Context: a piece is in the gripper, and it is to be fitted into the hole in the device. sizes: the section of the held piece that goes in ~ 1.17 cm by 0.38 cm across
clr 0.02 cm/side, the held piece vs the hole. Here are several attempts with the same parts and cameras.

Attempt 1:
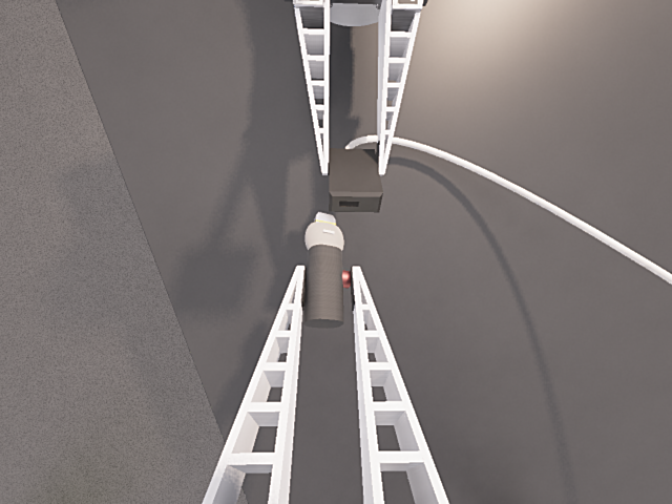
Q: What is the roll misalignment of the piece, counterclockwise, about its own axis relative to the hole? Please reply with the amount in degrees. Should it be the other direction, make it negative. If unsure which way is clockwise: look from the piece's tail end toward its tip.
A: -19

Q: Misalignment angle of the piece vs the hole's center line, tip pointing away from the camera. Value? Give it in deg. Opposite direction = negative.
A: -11

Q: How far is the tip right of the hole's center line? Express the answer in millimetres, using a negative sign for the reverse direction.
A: -14.6

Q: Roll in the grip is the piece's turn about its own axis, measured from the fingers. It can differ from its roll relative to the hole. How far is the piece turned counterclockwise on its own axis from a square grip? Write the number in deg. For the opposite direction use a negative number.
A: -19

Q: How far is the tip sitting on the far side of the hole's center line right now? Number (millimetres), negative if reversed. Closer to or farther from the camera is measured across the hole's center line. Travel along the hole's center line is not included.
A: 2.2

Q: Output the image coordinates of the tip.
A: (324, 215)

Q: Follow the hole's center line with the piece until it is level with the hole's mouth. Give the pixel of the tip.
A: (325, 207)

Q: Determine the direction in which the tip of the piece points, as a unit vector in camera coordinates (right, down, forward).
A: [-0.01, -0.88, 0.48]

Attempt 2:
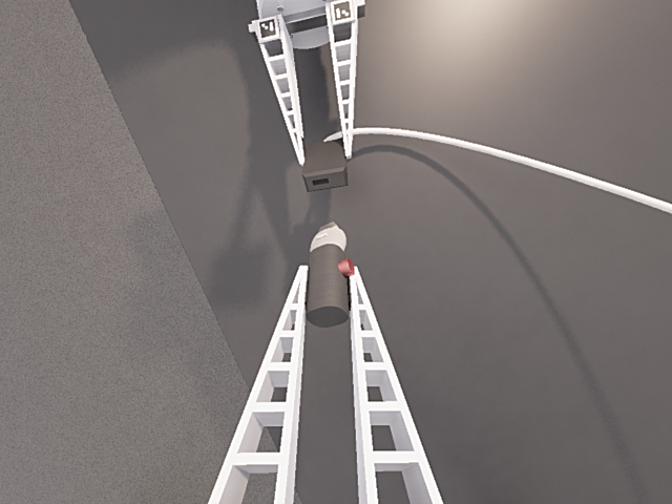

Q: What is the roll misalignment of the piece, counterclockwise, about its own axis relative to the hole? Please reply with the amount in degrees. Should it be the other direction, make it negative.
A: 19

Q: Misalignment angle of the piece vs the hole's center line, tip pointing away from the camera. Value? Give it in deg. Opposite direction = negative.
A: 0

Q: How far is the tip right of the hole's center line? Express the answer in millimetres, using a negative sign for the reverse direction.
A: 6.1

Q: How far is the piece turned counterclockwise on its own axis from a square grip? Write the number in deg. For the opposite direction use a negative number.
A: 30

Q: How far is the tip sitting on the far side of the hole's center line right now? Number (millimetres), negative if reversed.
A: 2.0

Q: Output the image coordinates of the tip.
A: (328, 225)

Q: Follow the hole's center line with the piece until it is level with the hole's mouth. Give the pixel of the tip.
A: (328, 184)

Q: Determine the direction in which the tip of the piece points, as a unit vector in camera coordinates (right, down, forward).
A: [-0.01, -0.72, 0.70]

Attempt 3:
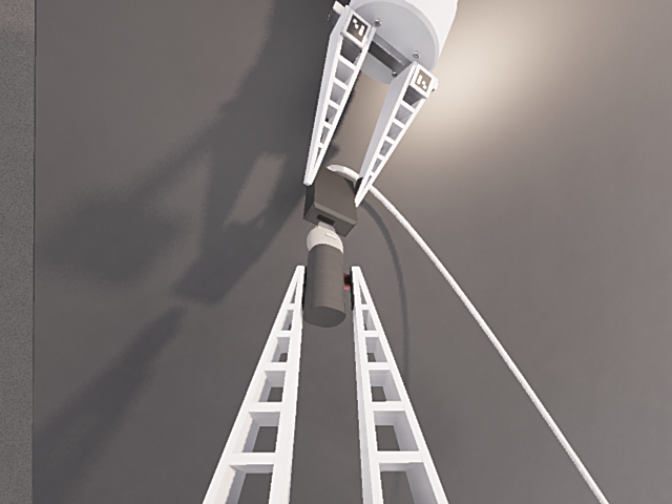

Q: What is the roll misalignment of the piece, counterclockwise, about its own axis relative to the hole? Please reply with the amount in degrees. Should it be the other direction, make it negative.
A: 0

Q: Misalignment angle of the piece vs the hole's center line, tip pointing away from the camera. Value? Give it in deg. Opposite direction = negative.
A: 0

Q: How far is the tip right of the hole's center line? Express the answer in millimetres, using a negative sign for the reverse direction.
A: 0.0

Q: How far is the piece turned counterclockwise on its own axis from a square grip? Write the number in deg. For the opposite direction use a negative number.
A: -29

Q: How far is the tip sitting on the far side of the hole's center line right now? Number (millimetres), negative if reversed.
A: -0.1

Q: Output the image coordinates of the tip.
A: (325, 225)

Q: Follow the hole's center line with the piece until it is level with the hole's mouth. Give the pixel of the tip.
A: (325, 219)

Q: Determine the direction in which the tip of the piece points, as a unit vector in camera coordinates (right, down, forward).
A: [-0.02, -0.72, 0.69]

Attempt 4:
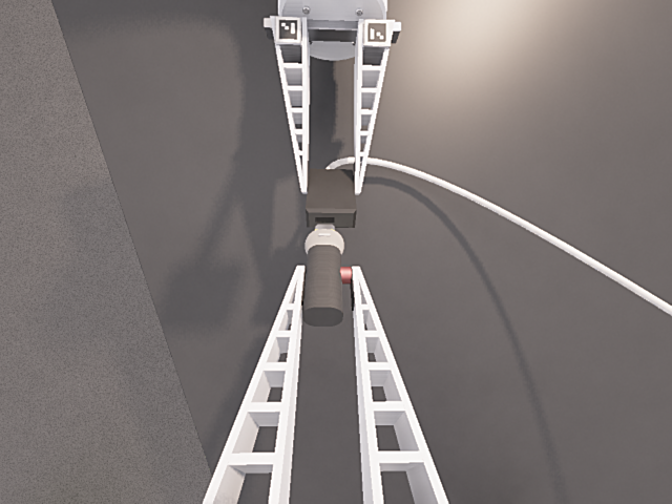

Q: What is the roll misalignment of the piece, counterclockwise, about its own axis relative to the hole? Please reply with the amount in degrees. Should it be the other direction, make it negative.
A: 0

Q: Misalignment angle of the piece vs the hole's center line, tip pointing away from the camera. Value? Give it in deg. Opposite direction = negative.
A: 0

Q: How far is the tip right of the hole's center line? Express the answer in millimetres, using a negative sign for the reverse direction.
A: 0.0

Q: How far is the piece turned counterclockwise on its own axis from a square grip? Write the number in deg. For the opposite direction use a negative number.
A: 0

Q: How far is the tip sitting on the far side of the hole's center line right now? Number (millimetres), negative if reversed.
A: 0.0

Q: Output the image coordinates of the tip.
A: (325, 225)

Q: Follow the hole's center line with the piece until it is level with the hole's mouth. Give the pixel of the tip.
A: (325, 220)

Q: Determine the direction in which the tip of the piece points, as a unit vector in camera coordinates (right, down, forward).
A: [-0.01, -0.72, 0.70]

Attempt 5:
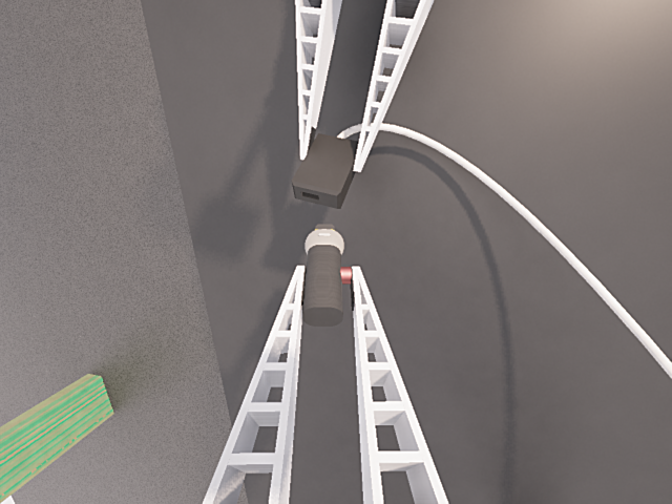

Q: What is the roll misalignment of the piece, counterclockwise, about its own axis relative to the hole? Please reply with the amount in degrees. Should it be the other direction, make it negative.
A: 0

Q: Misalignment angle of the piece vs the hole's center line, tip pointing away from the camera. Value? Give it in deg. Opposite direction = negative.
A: 19

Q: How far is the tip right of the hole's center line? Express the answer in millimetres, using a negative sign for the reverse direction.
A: 16.3

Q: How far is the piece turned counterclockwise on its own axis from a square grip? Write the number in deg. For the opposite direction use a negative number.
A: 0

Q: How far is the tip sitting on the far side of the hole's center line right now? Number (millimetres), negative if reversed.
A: 2.9

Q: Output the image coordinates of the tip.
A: (325, 225)

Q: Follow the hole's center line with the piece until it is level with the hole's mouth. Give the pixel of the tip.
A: (331, 209)

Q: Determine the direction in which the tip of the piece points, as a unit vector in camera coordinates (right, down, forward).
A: [-0.01, -0.72, 0.70]

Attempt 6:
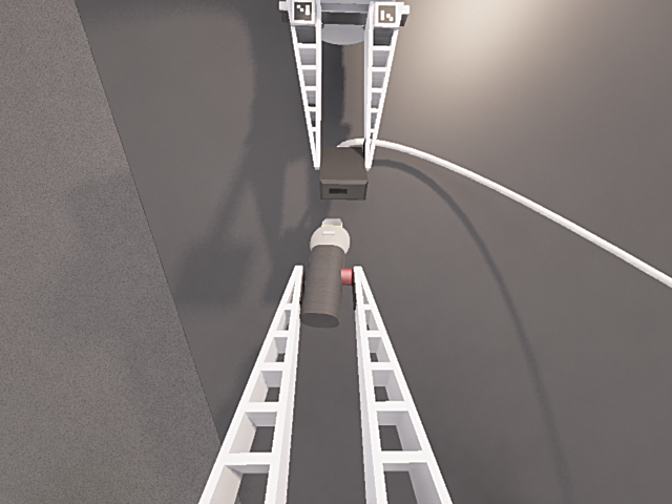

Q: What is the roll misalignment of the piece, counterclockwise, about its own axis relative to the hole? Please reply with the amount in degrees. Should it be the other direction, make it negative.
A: 6

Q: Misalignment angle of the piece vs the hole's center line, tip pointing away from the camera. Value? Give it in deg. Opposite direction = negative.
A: -7

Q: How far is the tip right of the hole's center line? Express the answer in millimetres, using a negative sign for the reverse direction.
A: -3.6

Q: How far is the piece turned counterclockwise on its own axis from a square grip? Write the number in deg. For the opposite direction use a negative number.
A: 7

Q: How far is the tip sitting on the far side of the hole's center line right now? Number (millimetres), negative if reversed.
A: 2.5

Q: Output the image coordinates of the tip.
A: (332, 220)

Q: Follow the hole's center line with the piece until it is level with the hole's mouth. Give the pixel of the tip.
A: (332, 194)

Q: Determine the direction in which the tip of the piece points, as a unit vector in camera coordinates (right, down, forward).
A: [0.09, -0.80, 0.60]

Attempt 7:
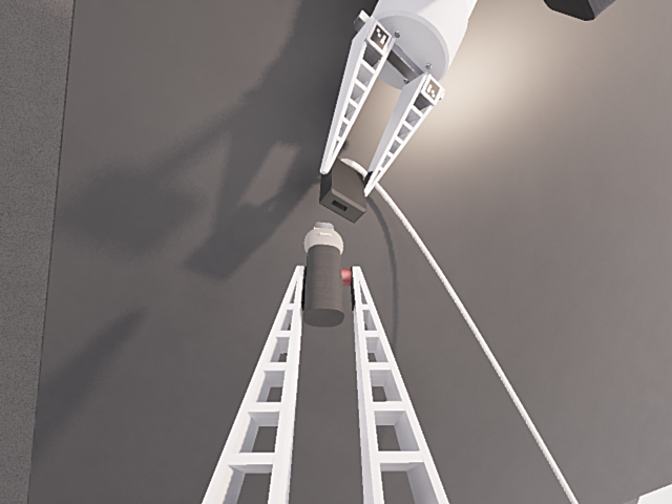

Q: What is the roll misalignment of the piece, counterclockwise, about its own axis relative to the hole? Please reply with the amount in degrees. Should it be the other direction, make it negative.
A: 26

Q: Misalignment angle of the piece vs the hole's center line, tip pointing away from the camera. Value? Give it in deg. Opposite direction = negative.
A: -1

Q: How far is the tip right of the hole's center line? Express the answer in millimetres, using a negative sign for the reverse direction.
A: -10.2

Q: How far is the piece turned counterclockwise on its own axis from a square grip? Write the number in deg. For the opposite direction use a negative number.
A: -8

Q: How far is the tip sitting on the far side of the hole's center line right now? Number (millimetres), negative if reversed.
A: -6.4

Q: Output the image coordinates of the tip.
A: (323, 224)

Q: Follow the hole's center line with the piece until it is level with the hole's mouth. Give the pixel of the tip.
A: (325, 197)

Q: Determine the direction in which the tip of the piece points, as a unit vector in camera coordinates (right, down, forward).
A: [-0.03, -0.74, 0.67]

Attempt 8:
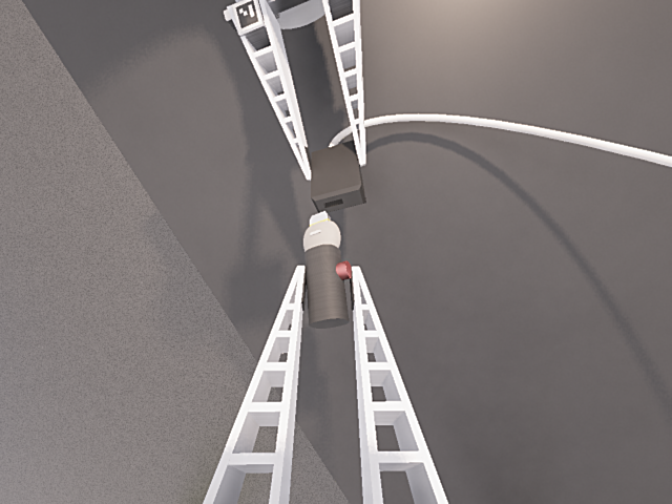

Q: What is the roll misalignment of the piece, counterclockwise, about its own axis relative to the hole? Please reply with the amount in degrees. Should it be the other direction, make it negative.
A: 10

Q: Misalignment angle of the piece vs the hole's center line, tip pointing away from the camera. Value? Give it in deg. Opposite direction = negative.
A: -10

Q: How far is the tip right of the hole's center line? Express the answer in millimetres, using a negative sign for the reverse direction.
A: -8.8

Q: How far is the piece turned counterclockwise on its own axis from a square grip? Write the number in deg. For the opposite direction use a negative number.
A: 27

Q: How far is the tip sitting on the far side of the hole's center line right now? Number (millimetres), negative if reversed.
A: -1.8

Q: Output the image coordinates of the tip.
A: (319, 214)

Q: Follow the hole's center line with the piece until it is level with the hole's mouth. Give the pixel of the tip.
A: (319, 201)

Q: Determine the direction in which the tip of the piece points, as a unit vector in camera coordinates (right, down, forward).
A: [-0.10, -0.88, 0.47]
